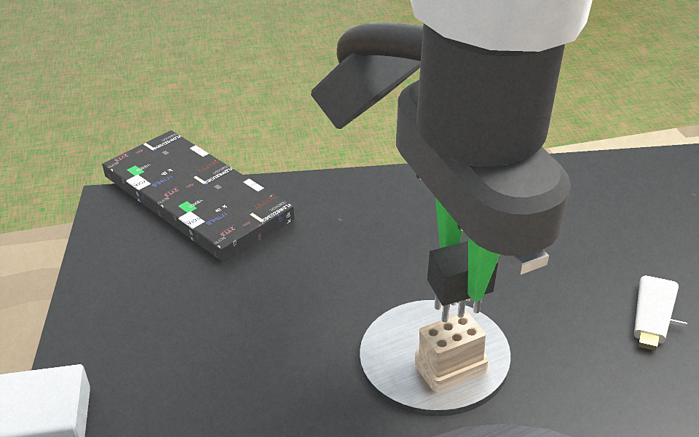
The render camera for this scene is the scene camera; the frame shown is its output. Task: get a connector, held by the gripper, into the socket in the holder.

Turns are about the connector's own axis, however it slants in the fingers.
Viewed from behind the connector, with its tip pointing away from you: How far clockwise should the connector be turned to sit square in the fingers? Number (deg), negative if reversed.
-6

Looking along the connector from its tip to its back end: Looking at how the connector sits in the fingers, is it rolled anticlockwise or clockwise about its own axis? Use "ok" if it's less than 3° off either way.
anticlockwise
